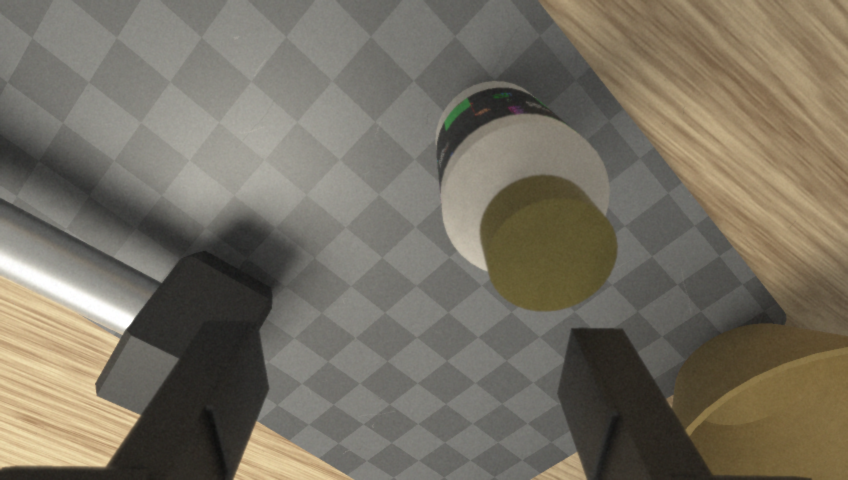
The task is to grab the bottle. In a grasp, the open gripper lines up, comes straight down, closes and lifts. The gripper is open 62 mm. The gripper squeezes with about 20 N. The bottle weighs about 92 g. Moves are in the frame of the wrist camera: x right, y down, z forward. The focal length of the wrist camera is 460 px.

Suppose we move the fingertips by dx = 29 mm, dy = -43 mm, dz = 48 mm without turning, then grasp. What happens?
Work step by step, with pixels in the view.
Open fingertips: (412, 178) and (611, 183)
Their height above the table: 47 mm
Way in: clear.
The fingers overlap it by 49 mm from their tips.
Width at the pads: 44 mm
Once gripped, the pads press on it head-on.
Weight: about 92 g
Center of mass: (509, 174), 0 mm horizontally from the middle of where it's gripped
The pads can hold that.
Answer: It's held firmly, and lifts cleanly.
